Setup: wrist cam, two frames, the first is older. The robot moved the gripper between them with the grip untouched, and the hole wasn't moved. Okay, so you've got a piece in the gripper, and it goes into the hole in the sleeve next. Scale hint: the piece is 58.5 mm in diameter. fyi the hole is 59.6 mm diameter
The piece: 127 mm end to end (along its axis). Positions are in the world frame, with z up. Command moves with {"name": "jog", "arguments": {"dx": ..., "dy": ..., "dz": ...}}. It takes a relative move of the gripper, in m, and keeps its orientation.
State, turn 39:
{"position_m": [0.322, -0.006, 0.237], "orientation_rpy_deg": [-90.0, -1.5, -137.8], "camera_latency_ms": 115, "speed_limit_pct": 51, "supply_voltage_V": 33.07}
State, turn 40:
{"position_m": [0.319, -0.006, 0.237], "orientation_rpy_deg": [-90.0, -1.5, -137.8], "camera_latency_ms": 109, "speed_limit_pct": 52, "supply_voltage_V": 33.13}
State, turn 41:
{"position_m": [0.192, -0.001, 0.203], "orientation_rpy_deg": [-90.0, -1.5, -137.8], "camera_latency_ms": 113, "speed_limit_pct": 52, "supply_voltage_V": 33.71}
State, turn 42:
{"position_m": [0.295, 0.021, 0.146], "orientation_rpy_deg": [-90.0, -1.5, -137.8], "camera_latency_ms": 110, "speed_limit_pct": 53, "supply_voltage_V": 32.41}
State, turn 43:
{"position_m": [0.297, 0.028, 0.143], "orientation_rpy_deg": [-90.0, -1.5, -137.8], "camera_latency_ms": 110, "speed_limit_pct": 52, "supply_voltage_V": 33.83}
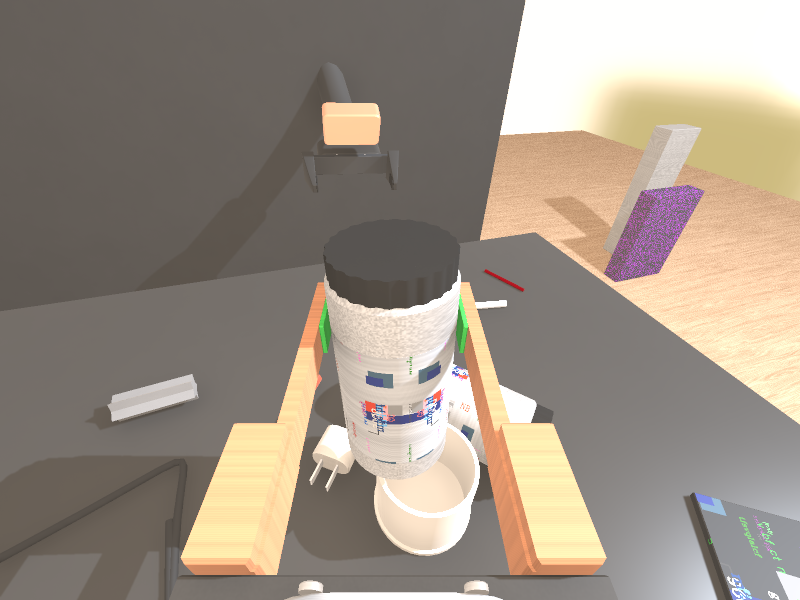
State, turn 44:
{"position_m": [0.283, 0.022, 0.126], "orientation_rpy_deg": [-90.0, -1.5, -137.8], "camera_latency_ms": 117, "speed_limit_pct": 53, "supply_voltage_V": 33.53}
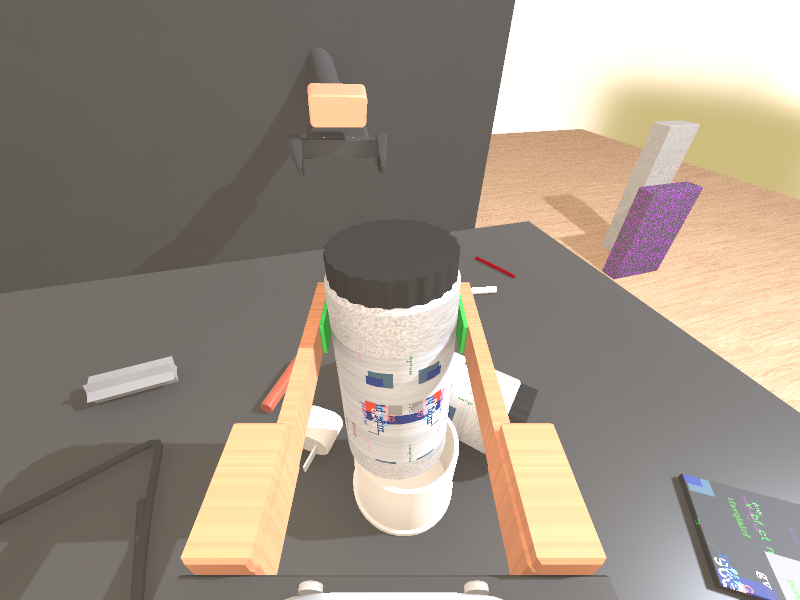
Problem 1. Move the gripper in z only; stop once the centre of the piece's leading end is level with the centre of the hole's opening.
{"name": "jog", "arguments": {"dx": 0.000, "dy": 0.000, "dz": -0.005}}
